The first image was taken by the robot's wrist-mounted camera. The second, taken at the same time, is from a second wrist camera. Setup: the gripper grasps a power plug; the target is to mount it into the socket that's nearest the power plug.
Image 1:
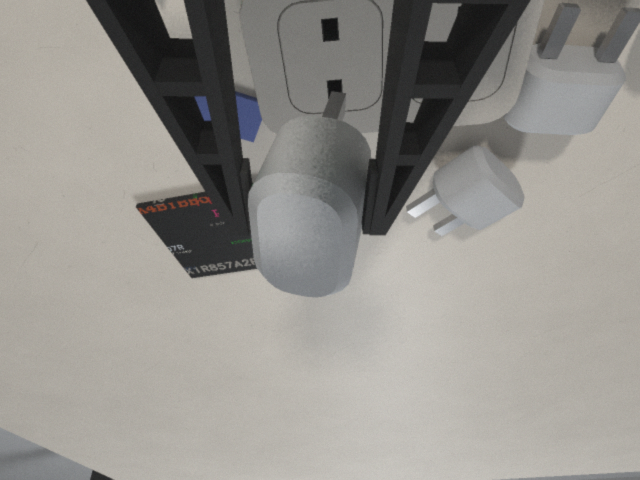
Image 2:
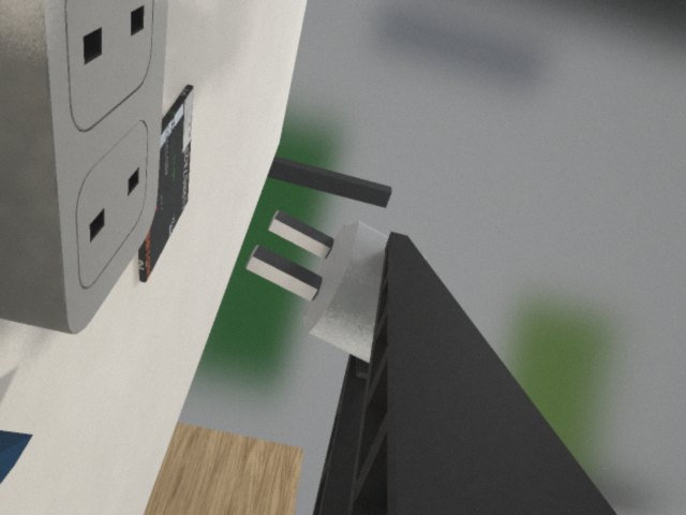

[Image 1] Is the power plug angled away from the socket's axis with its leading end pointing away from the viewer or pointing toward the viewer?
away

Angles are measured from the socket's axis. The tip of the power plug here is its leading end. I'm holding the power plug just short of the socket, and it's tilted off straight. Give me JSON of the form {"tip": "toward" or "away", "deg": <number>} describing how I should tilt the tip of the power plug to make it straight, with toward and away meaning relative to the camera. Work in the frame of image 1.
{"tip": "toward", "deg": 6.4}

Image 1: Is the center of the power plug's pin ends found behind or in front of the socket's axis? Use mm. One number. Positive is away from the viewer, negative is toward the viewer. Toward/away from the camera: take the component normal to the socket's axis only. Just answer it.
1

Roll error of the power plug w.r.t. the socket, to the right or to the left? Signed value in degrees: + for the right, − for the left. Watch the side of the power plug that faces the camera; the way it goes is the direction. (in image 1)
6.2

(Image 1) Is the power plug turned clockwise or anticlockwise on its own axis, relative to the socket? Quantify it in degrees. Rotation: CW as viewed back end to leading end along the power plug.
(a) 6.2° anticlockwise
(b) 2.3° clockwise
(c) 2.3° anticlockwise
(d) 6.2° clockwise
d

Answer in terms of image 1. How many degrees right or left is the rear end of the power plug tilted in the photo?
12.1° left.

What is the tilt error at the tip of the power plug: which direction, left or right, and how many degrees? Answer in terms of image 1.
Right, 12.1°

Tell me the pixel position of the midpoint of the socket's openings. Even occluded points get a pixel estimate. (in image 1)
(332, 61)

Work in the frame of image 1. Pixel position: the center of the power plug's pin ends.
(336, 136)

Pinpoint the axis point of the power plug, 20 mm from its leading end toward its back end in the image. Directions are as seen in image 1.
(322, 178)

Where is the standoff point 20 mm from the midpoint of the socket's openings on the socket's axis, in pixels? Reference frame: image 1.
(334, 96)

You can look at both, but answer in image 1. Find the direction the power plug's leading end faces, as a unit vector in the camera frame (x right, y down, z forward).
[0.20, -0.69, 0.69]

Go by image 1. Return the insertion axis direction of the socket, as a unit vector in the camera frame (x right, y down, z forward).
[-0.01, -0.77, 0.63]

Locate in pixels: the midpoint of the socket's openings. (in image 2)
(116, 201)

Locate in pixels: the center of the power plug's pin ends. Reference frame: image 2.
(262, 235)

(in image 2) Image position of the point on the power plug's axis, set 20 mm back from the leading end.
(329, 270)

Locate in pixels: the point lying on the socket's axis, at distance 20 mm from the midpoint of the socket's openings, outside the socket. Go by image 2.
(194, 221)

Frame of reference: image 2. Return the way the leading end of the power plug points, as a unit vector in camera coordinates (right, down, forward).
[-0.88, -0.46, -0.13]

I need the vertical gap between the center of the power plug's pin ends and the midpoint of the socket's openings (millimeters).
38

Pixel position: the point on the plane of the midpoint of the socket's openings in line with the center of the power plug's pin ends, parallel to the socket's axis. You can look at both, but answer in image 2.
(118, 199)

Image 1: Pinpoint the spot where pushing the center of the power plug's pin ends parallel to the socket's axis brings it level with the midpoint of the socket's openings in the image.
(332, 63)
